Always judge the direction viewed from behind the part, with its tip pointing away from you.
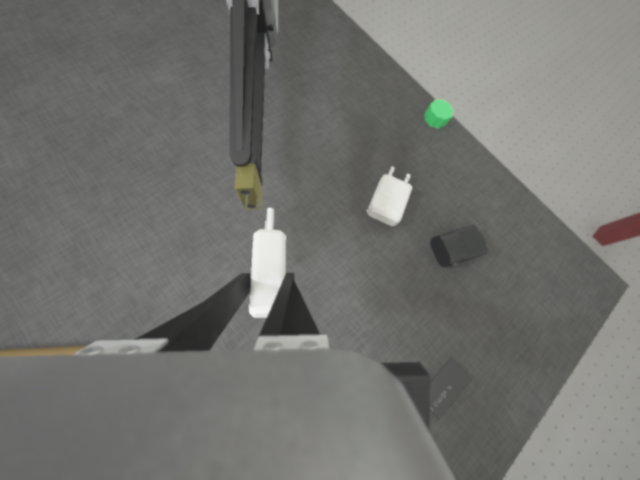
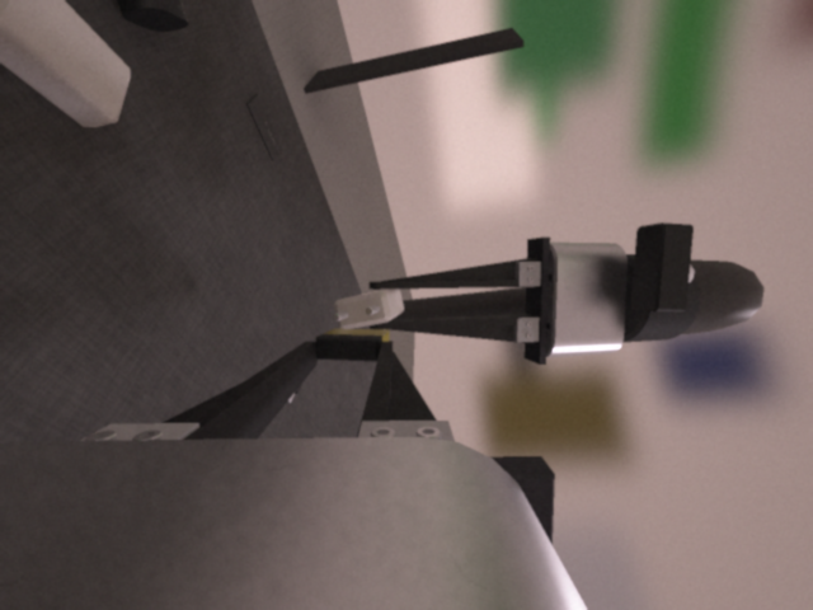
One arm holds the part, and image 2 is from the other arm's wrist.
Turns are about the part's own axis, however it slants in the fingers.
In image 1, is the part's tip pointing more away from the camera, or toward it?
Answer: away
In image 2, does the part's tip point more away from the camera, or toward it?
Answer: toward
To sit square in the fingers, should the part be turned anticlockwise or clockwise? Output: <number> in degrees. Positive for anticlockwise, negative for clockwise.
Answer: 12
